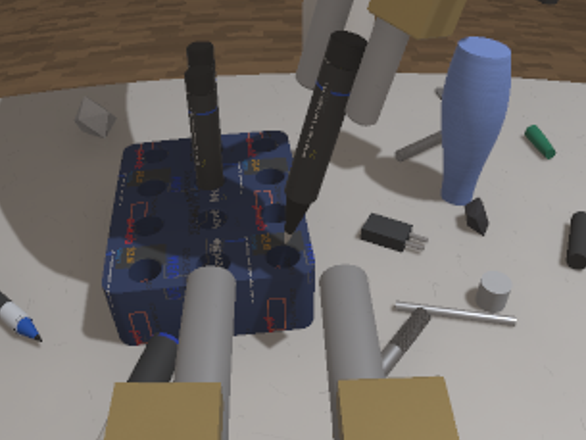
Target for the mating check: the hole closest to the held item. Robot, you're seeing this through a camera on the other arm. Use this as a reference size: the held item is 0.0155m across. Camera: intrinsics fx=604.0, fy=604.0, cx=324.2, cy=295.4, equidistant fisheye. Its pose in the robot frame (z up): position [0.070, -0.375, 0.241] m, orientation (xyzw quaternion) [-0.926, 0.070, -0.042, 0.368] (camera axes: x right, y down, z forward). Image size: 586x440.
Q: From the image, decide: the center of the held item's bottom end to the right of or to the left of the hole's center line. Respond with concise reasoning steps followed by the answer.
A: Leading end at (285,242), hole at (282,255)
Gap along the axis ≈ 7.2 mm
Pushed straight in, it lands at (285,253)
Its miss has a component of 3.4 px to the right
Scale that way ≈ 2.04 px/mm
Offset = 3.4 / 2.04 = 1.7 mm
Answer: Right
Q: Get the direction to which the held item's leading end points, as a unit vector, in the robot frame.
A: [-0.24, 0.03, -0.97]
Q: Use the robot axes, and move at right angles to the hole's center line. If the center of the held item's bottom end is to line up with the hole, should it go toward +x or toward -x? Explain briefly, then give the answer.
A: Move to the right ≈ -1.7 mm, along [1.00, -0.09, 0.00]
Move further from the camera ≈ -1.3 mm, along [0.09, 1.00, 0.00]
x: -1.7 × 1.0 + -1.3 × 0.09 = -1.8 mm
Answer: -x
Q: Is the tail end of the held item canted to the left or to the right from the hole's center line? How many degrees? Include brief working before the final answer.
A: Leading end at (285,242)
50 mm back along its center line: (311,158)
If it were straight, that would be at (283,155)
The difference has a component of 28.0 px to the right
At about 2.33 px/mm, that's 28.0 / 2.33 = 12.0 mm
Its tail end leans asin(12.0 / 50) = 14° that way, so its leading end points to the left
Answer: 14 degrees right
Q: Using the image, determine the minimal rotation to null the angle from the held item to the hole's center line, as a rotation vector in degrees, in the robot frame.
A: [-2, -14, 0]
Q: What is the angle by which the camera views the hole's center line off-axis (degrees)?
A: 47
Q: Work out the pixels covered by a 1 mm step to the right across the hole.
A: 2.0
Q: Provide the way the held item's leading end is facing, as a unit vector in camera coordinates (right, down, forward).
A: [-0.27, 0.67, 0.69]
